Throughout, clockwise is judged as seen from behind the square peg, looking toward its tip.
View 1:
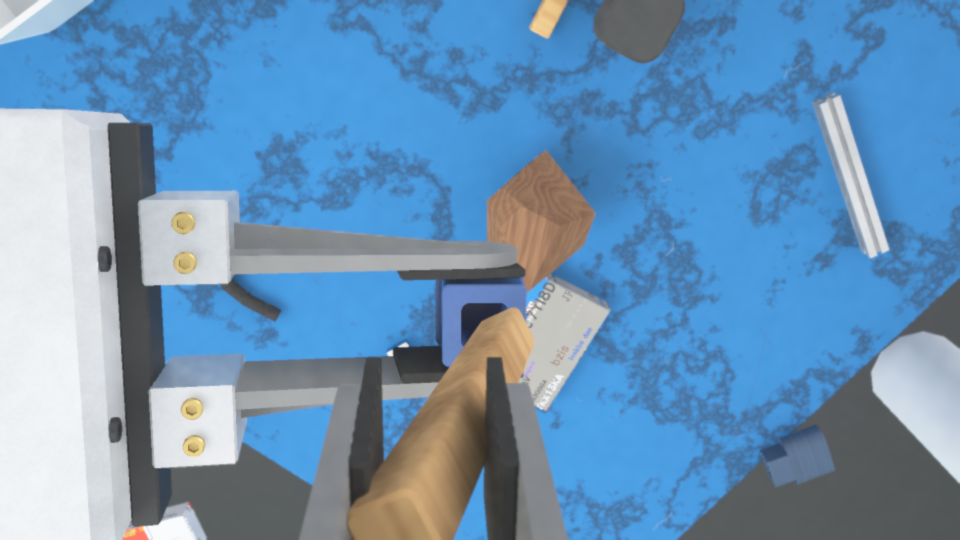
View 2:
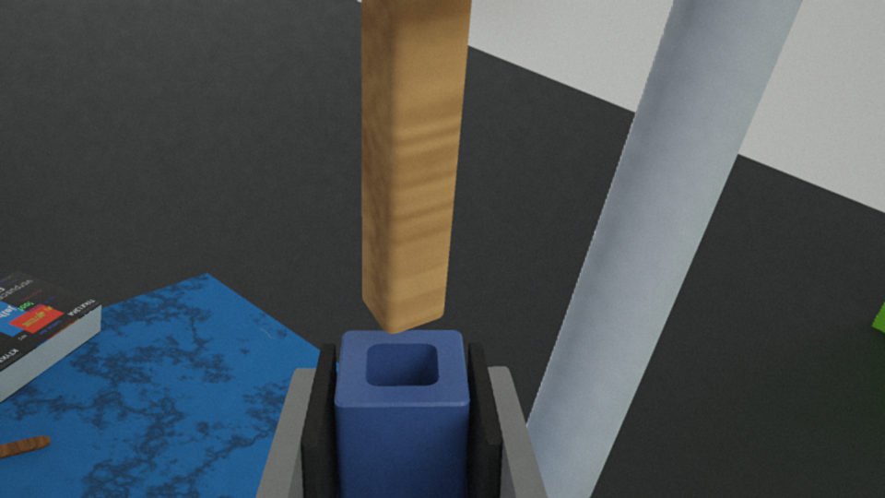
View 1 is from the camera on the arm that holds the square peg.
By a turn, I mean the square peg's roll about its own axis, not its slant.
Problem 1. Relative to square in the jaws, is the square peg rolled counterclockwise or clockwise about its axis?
Counterclockwise
